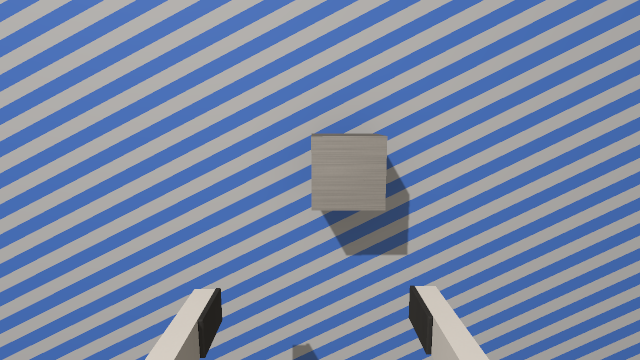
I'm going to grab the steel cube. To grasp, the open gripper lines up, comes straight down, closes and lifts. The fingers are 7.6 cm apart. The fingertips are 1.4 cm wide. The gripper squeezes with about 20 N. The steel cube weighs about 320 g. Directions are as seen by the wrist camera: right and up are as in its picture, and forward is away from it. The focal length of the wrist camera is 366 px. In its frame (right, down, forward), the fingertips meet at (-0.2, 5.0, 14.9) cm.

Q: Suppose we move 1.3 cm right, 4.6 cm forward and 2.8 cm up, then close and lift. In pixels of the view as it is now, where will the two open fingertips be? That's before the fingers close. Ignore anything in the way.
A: (269, 221) and (412, 219)

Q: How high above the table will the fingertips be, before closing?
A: 1.2 cm

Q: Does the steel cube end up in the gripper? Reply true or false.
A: false
